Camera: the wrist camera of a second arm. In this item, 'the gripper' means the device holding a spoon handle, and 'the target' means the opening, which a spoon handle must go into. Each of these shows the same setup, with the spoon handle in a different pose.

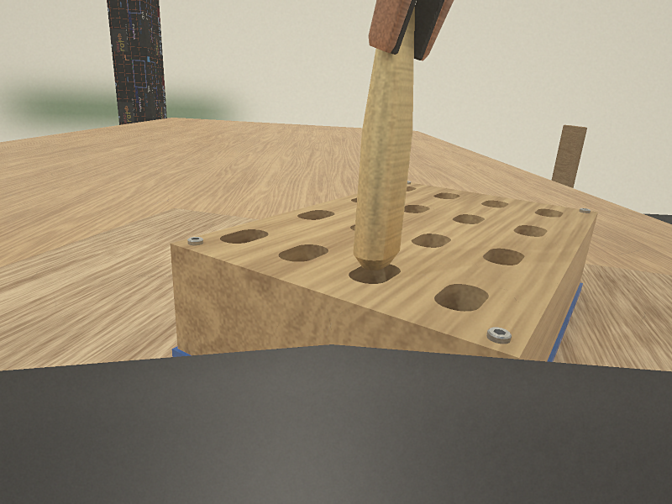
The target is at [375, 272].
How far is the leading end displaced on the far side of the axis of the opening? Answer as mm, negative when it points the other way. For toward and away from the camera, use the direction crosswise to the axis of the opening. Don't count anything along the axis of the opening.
0.0
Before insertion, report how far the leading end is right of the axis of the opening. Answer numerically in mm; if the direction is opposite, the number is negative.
0.0
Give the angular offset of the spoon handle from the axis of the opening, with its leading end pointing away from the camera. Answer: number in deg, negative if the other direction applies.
0
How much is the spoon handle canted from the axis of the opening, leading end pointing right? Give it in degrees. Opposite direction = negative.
0
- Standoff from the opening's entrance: 2.4 mm

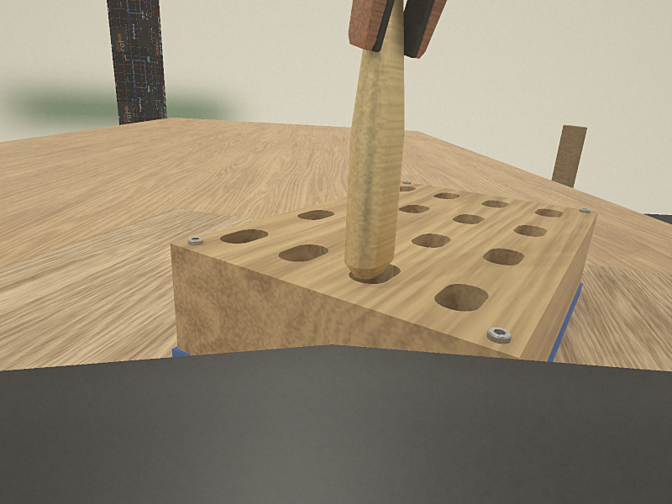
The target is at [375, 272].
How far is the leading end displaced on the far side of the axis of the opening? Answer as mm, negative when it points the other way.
-6.5
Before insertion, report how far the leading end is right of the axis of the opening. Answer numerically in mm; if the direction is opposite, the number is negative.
-1.8
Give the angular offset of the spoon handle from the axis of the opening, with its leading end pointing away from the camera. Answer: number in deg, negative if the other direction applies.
-1
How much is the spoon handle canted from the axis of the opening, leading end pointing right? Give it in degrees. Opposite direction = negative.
1
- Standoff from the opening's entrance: 2.1 mm

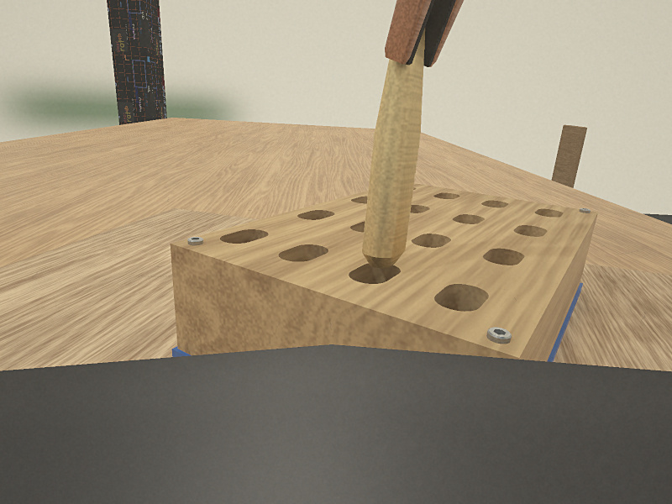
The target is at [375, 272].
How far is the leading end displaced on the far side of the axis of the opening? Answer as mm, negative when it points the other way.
4.7
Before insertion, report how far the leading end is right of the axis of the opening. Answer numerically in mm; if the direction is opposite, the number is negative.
1.8
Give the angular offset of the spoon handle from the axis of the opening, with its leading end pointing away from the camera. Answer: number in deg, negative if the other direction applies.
-3
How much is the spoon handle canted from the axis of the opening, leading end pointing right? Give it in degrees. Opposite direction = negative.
-1
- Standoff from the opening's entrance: 1.2 mm

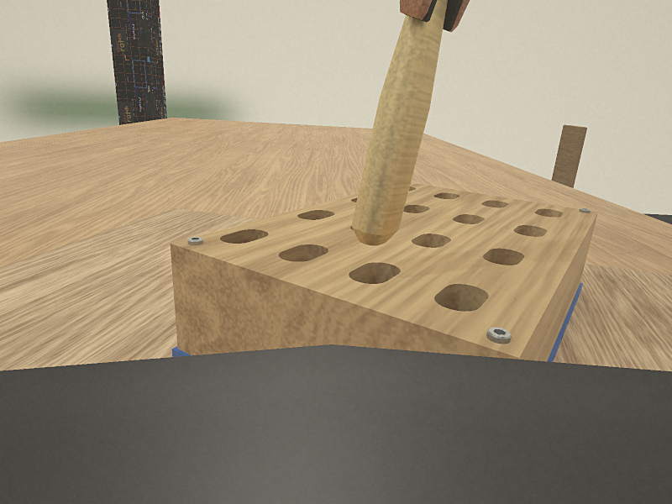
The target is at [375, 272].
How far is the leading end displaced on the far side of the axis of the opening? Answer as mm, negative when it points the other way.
-1.6
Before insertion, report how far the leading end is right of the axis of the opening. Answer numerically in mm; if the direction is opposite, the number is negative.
-1.6
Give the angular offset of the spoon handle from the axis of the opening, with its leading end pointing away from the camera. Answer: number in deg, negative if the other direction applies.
-1
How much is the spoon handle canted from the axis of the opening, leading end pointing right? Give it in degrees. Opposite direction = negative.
-8
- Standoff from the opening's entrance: 9.8 mm

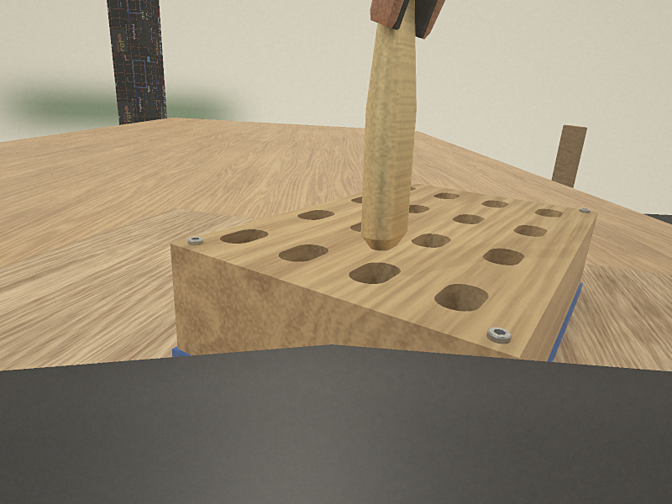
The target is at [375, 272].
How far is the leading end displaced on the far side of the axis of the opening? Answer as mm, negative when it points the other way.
1.6
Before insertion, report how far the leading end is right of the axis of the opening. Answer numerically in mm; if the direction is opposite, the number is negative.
1.8
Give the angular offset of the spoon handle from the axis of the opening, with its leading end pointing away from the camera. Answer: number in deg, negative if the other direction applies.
0
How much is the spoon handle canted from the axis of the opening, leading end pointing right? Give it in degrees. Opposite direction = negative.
2
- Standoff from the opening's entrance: 7.7 mm

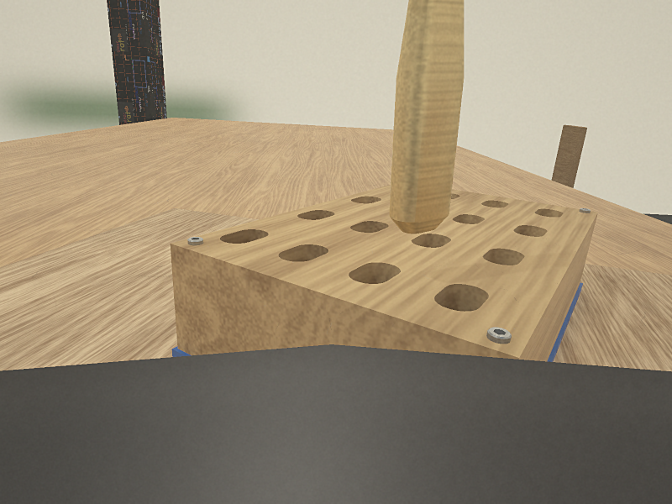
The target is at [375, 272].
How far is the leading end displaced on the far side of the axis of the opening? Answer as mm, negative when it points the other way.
-4.9
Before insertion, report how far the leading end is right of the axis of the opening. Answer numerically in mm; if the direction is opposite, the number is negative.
10.4
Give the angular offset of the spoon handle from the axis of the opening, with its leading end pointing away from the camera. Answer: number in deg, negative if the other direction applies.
5
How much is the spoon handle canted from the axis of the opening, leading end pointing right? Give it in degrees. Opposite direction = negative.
2
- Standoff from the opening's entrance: 15.4 mm

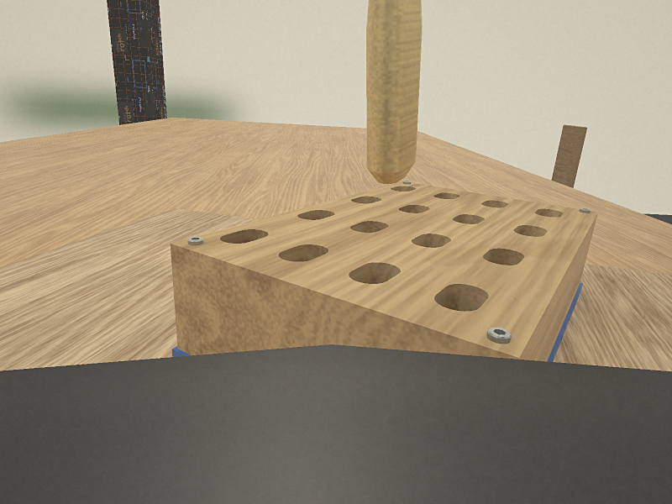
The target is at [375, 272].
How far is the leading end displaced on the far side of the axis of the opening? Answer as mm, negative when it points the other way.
3.9
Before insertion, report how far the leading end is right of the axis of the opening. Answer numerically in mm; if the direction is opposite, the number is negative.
2.1
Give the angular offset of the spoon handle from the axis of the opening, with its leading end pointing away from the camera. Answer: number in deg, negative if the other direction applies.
10
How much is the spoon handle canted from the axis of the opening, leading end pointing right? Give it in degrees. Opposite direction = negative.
4
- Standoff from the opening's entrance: 26.5 mm

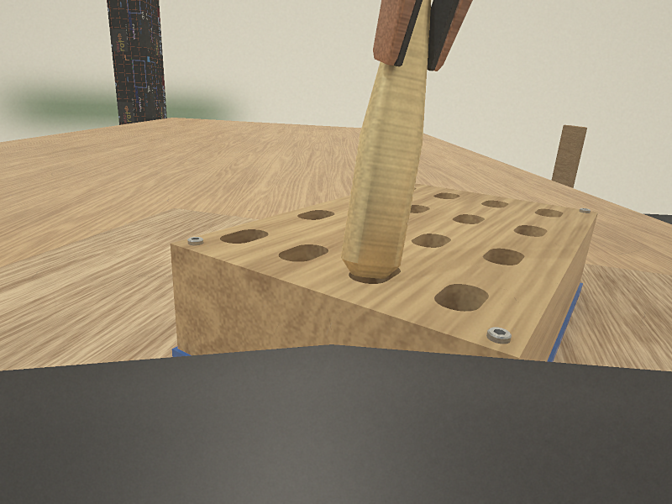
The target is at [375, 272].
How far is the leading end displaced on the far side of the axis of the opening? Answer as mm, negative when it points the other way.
-4.9
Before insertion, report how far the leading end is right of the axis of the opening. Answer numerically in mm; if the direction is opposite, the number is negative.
-1.8
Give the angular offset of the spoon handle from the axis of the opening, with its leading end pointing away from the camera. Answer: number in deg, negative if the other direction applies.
-9
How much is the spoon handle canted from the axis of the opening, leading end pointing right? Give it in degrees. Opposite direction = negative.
-4
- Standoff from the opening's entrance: 0.9 mm
